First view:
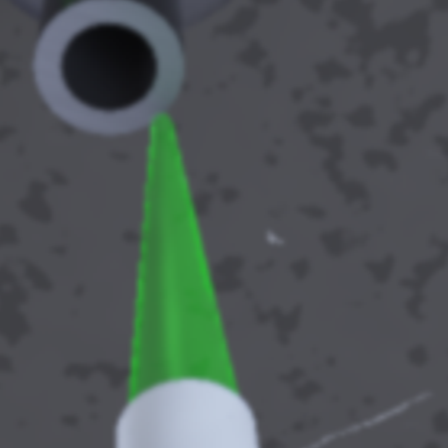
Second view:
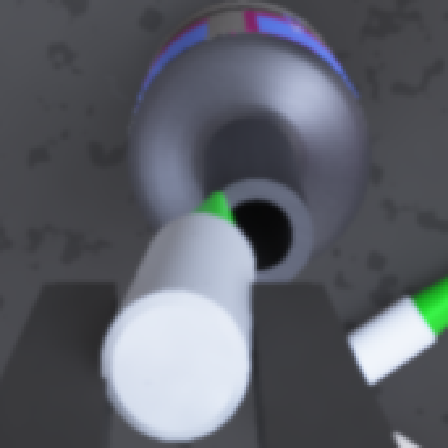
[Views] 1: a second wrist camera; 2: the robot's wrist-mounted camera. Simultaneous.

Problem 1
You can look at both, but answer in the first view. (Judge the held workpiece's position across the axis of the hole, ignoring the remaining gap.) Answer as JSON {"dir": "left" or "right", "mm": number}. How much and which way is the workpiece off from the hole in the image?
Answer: {"dir": "right", "mm": 6.3}
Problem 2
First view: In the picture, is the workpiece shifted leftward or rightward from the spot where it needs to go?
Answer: It's shifted rightward.
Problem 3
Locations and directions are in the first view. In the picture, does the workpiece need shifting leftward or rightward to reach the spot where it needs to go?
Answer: It needs shifting leftward.
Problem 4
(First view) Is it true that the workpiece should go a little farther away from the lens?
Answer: No
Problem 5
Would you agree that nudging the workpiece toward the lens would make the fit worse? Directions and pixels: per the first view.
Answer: No
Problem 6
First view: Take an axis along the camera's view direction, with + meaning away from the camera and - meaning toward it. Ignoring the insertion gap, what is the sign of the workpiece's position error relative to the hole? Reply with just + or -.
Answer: +
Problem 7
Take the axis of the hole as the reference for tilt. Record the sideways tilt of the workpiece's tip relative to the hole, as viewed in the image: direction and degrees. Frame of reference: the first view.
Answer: Left, 2°
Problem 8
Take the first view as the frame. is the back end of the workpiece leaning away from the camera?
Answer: yes
